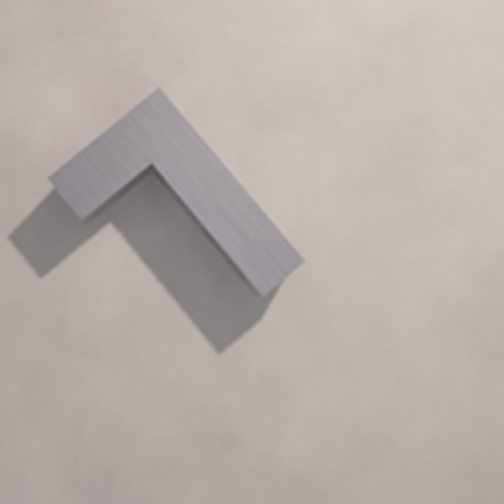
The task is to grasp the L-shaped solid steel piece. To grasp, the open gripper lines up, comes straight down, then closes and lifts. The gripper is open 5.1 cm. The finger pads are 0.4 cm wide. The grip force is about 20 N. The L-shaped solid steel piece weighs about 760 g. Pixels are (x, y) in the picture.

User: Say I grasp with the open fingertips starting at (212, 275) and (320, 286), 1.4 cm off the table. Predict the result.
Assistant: It slips out as the fingers close.
